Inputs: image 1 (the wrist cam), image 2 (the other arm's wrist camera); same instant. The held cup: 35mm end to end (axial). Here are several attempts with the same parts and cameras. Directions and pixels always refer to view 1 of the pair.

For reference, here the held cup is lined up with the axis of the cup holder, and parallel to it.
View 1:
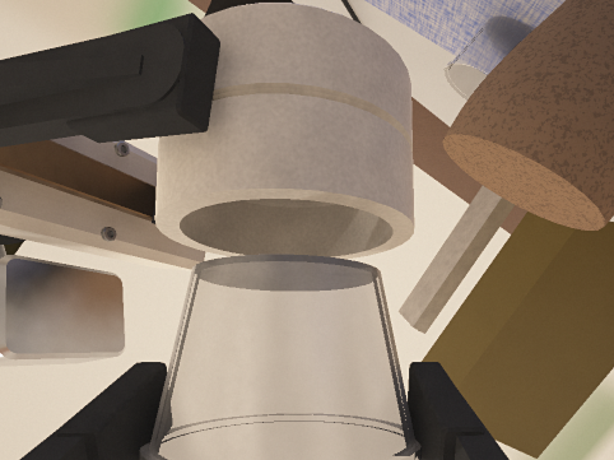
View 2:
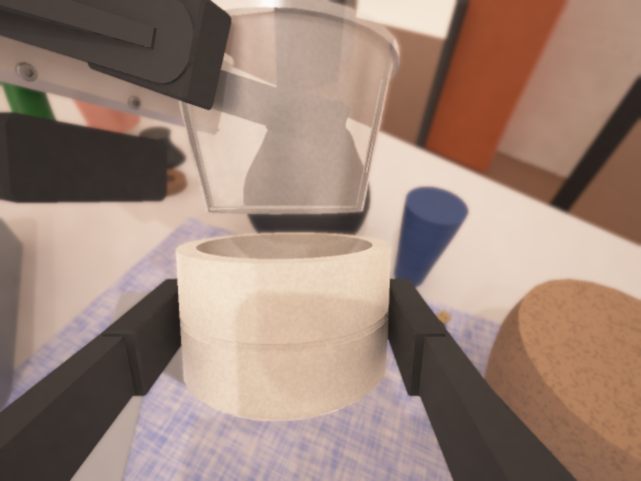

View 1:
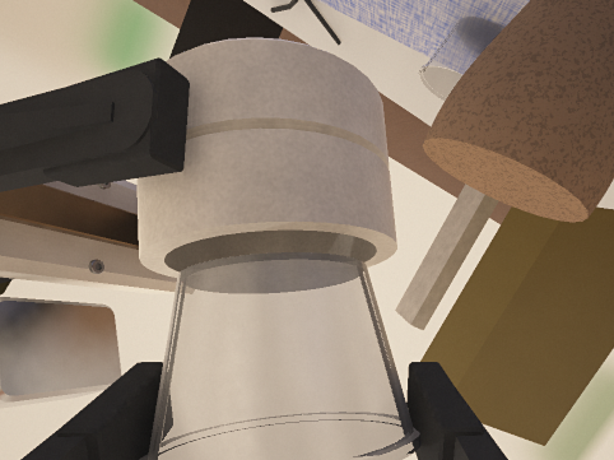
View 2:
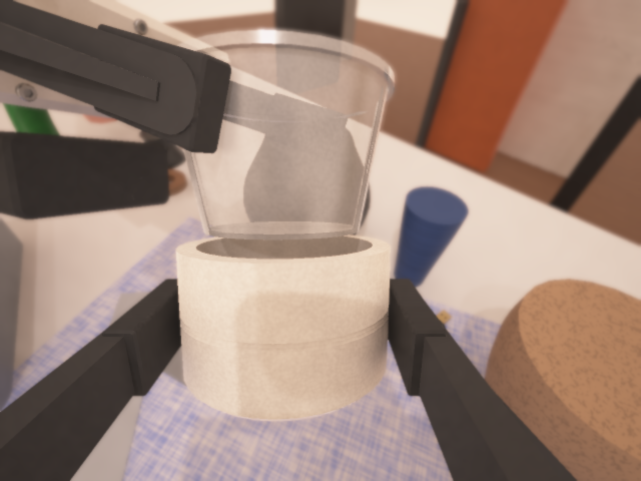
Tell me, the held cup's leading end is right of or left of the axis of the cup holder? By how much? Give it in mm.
0.0 mm

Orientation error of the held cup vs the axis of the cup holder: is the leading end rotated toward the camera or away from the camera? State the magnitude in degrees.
0°

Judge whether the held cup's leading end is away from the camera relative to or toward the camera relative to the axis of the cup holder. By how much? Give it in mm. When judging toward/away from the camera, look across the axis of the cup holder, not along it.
Toward, 0.9 mm
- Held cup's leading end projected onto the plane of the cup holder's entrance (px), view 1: (274, 260)
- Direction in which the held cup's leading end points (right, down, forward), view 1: [-0.08, -0.99, 0.11]
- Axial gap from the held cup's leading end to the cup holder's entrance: 3.3 mm
